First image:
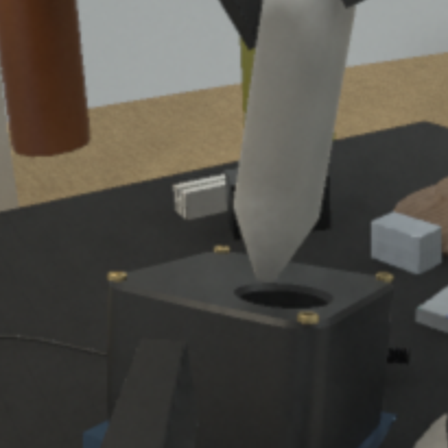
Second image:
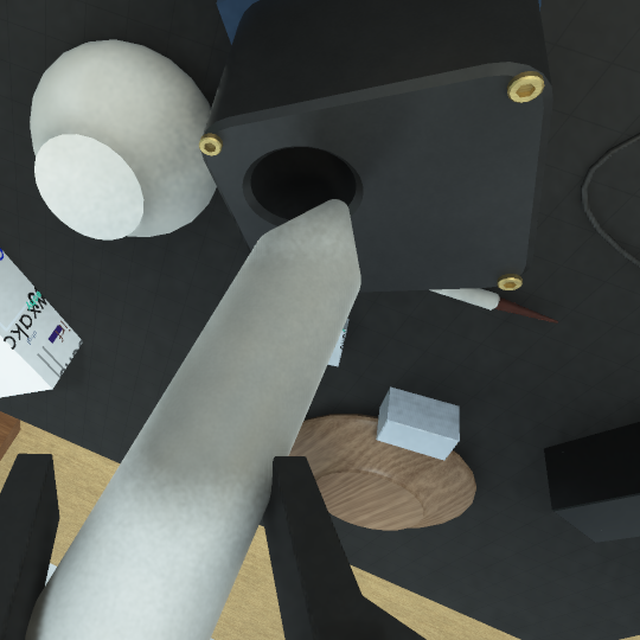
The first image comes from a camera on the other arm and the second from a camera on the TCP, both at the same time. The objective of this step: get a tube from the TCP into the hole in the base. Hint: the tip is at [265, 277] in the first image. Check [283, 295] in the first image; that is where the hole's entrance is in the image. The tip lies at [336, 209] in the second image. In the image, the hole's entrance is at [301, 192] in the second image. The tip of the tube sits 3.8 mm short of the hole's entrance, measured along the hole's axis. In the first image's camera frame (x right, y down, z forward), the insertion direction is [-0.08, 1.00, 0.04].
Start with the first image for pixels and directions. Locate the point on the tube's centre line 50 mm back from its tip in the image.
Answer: [287, 138]
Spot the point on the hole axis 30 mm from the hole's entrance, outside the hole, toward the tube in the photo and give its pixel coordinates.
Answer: [290, 205]
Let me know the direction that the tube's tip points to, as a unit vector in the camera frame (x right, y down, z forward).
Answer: [-0.17, 0.94, 0.29]
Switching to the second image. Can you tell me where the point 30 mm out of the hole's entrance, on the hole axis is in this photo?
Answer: [285, 278]
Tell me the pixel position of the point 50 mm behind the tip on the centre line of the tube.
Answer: [266, 344]
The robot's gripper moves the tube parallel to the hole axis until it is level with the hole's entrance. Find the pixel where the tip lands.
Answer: [337, 199]
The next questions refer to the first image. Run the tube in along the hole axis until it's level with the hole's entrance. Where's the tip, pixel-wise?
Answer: [265, 288]
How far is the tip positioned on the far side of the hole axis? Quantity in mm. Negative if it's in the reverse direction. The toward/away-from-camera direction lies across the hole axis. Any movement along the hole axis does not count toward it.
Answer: 8.1
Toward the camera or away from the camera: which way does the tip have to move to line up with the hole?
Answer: Toward
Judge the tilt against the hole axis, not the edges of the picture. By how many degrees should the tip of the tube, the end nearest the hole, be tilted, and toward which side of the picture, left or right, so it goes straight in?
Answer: 4.5° to the right
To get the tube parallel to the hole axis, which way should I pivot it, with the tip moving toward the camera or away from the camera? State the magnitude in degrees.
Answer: Toward, 14.7°
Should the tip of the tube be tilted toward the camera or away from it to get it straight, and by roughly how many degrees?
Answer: Toward the camera, 14.7°
